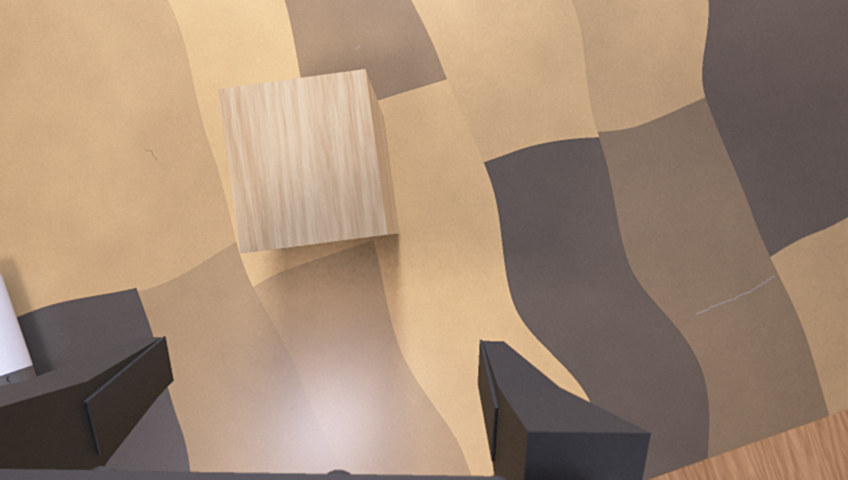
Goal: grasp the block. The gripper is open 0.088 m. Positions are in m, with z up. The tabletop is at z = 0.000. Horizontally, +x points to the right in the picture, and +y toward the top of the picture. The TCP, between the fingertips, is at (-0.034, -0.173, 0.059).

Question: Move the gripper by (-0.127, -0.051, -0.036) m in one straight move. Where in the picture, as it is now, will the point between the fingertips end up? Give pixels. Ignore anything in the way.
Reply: (12, 465)

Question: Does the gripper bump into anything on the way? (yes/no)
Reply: no
